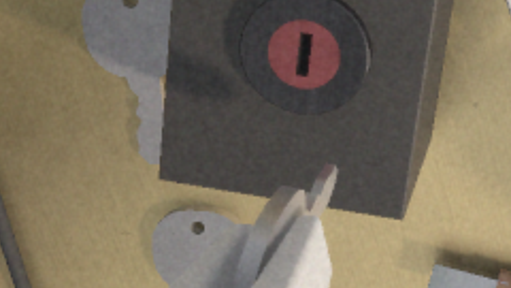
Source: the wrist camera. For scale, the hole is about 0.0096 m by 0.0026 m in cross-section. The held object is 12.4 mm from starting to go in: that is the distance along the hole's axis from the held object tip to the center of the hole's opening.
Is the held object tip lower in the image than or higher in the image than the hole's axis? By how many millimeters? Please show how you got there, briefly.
Tip at (331, 175), hole at (304, 54)
Gap along the axis ≈ 12.4 mm
Pushed straight in, it lands at (346, 149)
Its miss has a component of 95.0 px down in the image
Scale that way ≈ 4.46 px/mm
Offset = 95.0 / 4.46 = 21.3 mm
Final answer: lower, 21.3 mm
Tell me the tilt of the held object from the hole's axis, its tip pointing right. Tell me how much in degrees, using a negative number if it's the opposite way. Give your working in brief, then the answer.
Tip at (331, 175)
10 mm back along its center line: (317, 197)
If it were straight, that would be at (318, 199)
The difference has a component of 1.0 px left
At about 5.28 px/mm, that's 1.0 / 5.28 = 0.2 mm
Its tail end leans asin(0.2 / 10) = 1° that way, so its tip points right
Final answer: +1
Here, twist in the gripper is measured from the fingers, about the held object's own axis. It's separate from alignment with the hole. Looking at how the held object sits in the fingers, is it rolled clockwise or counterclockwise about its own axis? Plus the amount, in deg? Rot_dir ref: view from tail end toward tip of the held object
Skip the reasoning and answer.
clockwise, 21°
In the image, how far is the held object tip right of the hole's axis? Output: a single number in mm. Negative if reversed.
+7.3
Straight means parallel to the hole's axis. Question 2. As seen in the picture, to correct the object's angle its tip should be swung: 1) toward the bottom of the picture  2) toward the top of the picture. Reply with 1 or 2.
2
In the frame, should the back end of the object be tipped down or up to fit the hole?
down
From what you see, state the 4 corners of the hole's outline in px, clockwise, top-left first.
(300, 31), (312, 34), (307, 77), (295, 75)
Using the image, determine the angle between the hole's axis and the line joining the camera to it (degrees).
25°
